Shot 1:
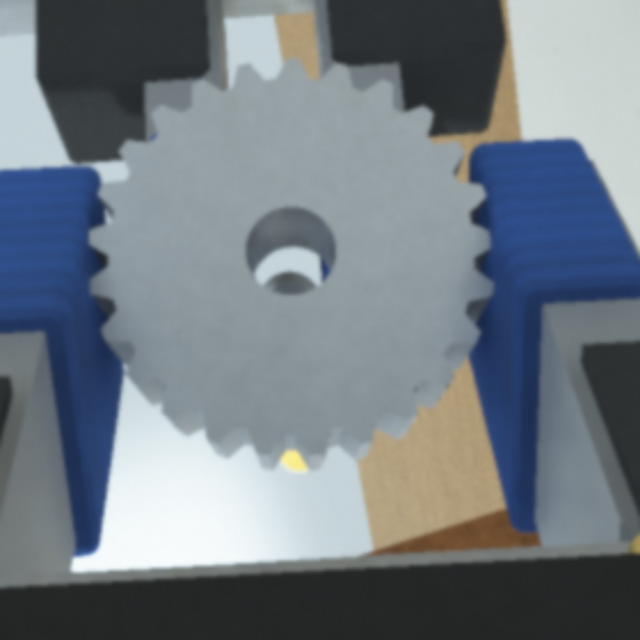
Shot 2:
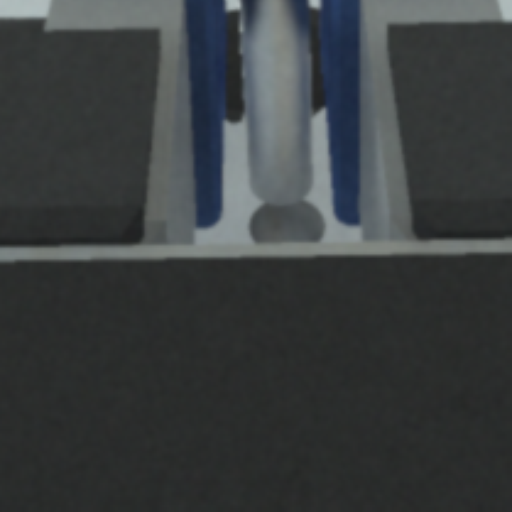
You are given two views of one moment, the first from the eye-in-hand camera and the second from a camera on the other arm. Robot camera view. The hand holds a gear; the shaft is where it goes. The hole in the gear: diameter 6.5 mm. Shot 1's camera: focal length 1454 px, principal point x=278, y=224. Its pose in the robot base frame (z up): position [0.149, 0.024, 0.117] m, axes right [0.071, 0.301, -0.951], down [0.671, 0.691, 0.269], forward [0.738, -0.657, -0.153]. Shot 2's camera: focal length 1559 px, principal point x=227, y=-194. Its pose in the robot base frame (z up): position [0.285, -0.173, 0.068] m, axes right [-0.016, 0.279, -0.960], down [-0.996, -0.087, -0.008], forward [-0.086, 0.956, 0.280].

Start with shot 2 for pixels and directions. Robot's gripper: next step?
It's lined up and straight, so guide it straight on.
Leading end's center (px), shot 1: x=293, y=286
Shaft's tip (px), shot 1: x=289, y=300
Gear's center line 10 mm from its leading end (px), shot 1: x=291, y=258
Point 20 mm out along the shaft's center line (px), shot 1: x=285, y=243
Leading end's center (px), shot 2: x=287, y=225
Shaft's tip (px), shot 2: x=281, y=190
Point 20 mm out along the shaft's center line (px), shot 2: x=287, y=346
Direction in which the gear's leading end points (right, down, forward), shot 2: [-0.04, -0.84, -0.54]
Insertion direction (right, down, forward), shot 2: [-0.05, -0.84, -0.54]
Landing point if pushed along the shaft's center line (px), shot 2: x=285, y=192
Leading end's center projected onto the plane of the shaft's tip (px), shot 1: x=293, y=297

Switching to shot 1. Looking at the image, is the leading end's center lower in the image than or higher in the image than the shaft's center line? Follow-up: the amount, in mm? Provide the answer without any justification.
Higher, 0.3 mm

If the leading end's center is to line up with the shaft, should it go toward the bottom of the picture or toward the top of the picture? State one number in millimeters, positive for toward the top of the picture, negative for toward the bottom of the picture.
-0.3
